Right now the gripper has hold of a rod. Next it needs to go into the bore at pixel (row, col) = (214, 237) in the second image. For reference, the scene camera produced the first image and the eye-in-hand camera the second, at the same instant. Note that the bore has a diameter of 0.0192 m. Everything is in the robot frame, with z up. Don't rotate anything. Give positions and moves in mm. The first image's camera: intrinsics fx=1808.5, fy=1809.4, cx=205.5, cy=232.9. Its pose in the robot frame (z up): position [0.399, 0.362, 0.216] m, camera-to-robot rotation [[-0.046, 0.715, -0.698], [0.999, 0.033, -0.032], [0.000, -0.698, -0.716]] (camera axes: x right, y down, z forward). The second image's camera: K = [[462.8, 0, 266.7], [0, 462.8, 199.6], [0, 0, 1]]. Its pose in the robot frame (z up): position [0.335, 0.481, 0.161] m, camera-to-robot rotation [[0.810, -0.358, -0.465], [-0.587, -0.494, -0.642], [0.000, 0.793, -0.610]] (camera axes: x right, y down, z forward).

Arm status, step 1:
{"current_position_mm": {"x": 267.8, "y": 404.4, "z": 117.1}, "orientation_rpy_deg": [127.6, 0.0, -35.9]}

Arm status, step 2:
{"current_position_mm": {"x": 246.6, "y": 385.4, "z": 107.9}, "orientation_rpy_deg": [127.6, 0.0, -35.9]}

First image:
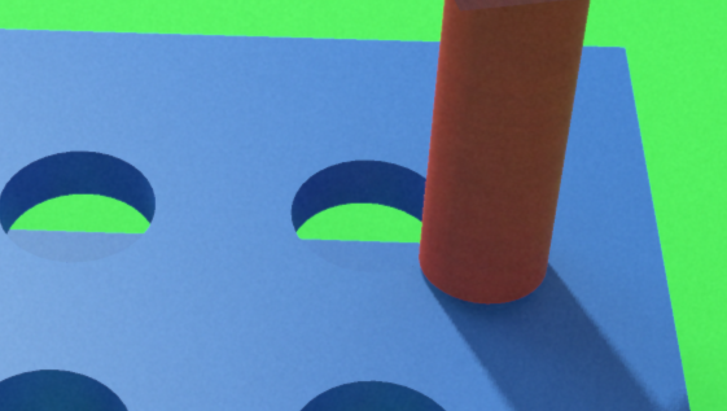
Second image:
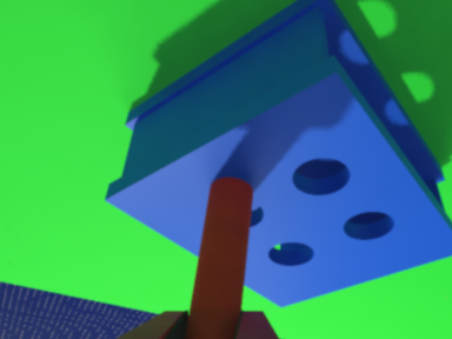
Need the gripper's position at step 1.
{"x": 267.8, "y": 404.4, "z": 117.1}
